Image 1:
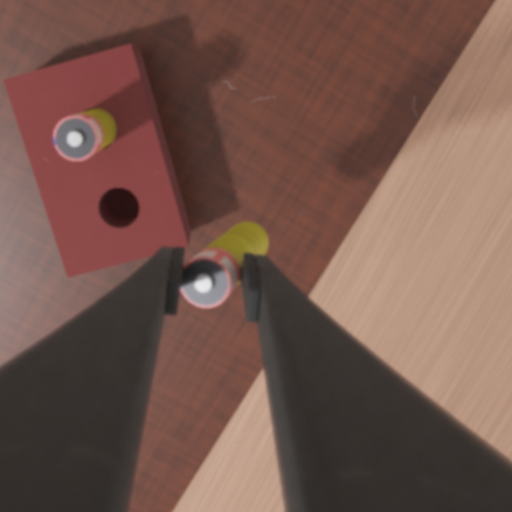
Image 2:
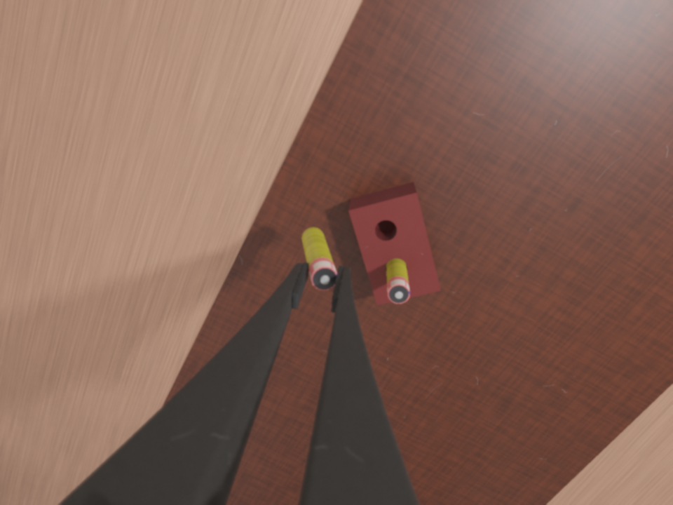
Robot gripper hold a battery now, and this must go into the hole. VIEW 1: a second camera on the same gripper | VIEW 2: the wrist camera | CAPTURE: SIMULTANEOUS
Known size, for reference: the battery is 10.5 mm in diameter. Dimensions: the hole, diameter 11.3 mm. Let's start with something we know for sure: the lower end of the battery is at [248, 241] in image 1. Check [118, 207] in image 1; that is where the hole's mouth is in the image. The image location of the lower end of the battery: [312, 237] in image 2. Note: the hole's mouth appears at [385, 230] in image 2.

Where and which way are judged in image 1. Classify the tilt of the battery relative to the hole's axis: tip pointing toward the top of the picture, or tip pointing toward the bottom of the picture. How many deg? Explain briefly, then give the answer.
Tip at [248, 241]
30 mm back along its center line: [220, 267]
If it were straight, that would be at [252, 271]
The difference has a component of 3.1 px toward the top of the picture
At about 4.58 px/mm, that's 3.1 / 4.58 = 0.7 mm
Its tail end leans asin(0.7 / 30) = 1° that way, so its tip points toward the bottom of the picture
=> 1° down
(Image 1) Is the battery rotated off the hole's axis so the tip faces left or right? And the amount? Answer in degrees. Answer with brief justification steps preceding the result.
Tip at [248, 241]
30 mm back along its center line: [220, 267]
If it were straight, that would be at [252, 271]
The difference has a component of 31.9 px left
At about 4.73 px/mm, that's 31.9 / 4.73 = 6.7 mm
Its tail end leans asin(6.7 / 30) = 13° that way, so its tip points right
=> 13° right
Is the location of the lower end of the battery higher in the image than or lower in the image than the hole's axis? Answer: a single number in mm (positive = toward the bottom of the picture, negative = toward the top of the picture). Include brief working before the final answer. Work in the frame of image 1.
Tip at [248, 241], hole at [118, 207]
Gap along the axis ≈ 22.5 mm
Pushed straight in, it lands at [245, 224]
Its miss has a component of 16.7 px toward the bottom of the picture
Scale that way ≈ 3.58 px/mm
Offset = 16.7 / 3.58 = 4.7 mm
=> +4.7
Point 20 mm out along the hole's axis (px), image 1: [108, 221]
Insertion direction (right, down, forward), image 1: [0.01, -0.24, 0.97]
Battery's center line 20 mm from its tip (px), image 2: [317, 254]
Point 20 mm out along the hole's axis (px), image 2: [386, 244]
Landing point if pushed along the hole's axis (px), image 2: [318, 222]
